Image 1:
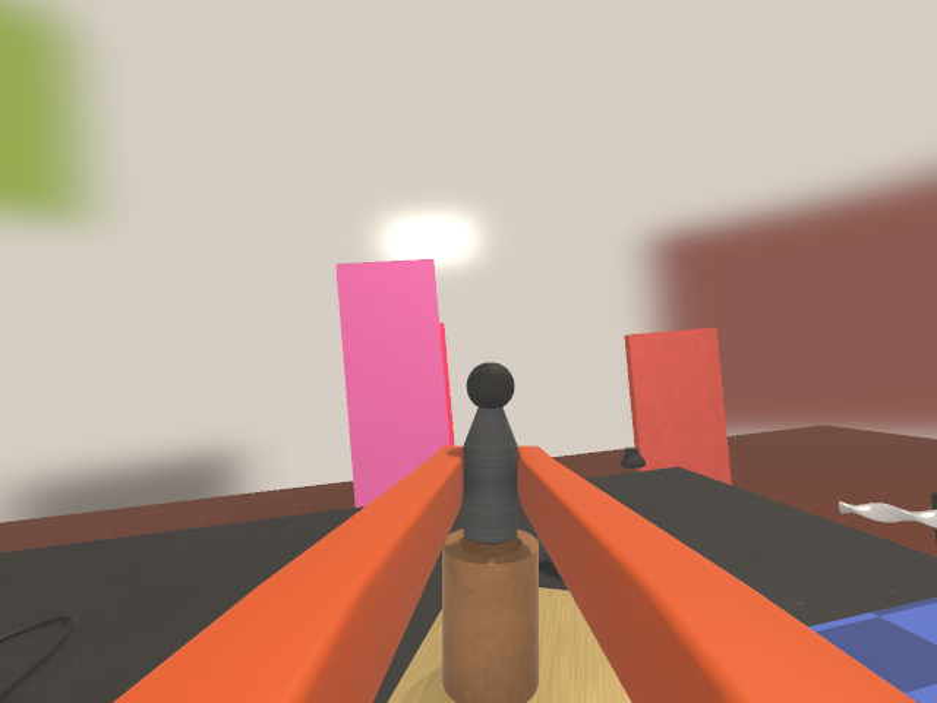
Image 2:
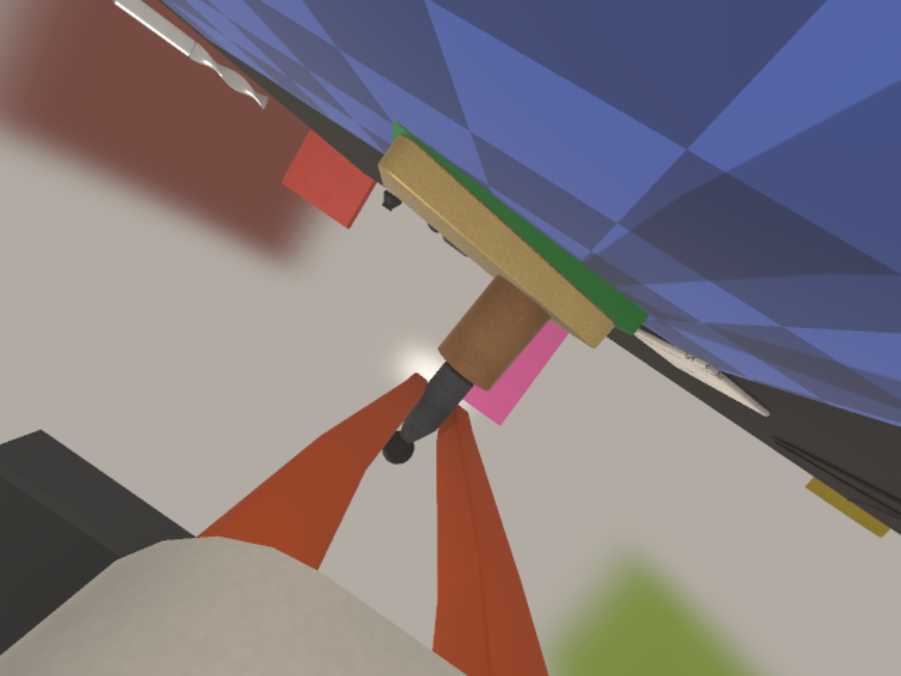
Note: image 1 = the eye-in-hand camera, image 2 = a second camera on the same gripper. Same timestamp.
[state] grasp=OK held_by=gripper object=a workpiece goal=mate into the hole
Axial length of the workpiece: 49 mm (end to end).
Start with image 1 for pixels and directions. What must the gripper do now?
It's lined up and straight, so guide it straight in.
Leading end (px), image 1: (490, 534)
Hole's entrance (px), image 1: (490, 542)
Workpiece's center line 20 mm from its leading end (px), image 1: (490, 464)
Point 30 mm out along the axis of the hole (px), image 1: (490, 438)
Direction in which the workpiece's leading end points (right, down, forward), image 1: [0.00, 1.00, 0.00]
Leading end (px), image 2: (460, 372)
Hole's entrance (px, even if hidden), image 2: (463, 368)
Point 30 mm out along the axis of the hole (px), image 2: (419, 422)
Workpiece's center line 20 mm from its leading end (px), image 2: (430, 408)
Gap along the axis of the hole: 2.4 mm
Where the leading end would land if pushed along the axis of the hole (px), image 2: (463, 368)
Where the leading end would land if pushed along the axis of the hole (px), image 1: (490, 542)
